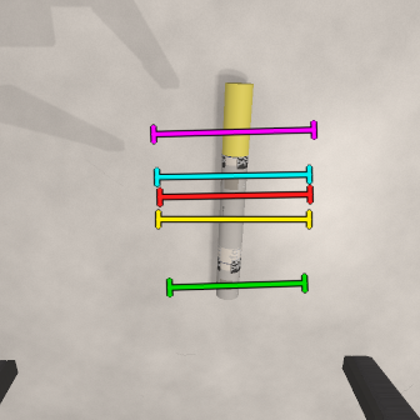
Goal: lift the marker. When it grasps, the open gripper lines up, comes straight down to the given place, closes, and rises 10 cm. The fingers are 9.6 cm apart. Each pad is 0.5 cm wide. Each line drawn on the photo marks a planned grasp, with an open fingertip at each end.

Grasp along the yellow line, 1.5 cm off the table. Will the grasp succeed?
No.
